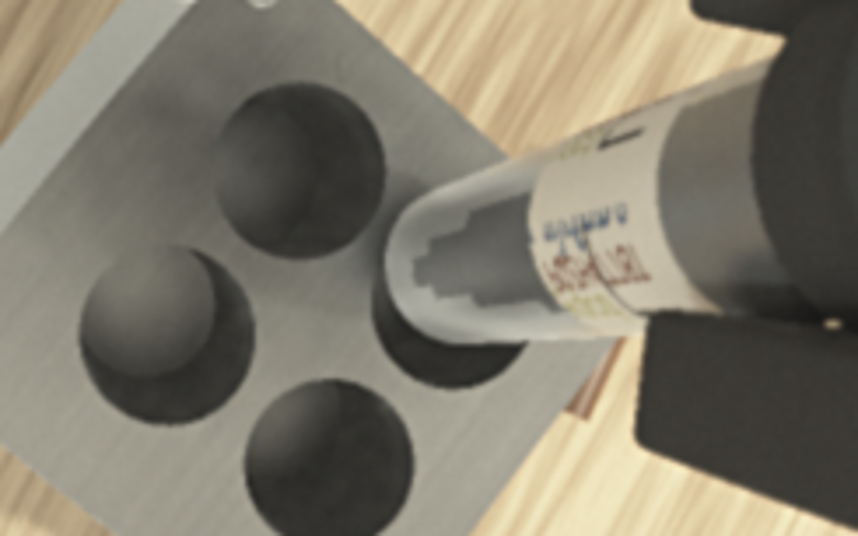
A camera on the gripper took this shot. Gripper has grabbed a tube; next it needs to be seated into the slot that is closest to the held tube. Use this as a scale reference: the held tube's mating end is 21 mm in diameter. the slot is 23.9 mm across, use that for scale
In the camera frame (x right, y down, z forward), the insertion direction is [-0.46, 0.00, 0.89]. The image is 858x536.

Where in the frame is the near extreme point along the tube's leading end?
(392, 249)

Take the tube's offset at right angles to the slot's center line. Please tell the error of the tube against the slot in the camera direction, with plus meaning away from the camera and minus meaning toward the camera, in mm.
-2 mm

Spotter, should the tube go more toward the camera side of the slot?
No

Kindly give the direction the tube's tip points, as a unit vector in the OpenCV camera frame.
[-0.48, 0.11, 0.87]

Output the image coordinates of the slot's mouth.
(455, 303)

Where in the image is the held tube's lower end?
(459, 265)

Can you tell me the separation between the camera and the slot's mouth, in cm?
21.1 cm

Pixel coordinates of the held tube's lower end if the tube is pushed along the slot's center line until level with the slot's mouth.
(450, 263)

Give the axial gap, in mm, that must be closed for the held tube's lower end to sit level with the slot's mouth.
5 mm

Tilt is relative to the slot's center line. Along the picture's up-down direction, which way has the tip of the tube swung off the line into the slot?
Downward

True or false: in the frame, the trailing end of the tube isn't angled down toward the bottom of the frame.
True

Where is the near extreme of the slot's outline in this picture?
(373, 284)

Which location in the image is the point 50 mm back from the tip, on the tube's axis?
(591, 235)

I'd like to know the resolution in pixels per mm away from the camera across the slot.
7.0
